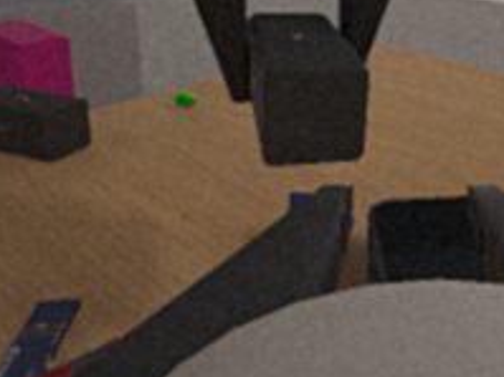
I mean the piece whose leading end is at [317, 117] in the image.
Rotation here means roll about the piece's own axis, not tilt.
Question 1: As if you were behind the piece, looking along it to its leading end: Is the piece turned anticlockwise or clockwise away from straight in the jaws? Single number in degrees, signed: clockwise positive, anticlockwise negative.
-2

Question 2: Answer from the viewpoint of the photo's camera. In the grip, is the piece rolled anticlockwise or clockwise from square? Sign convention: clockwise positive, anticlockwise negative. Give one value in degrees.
2
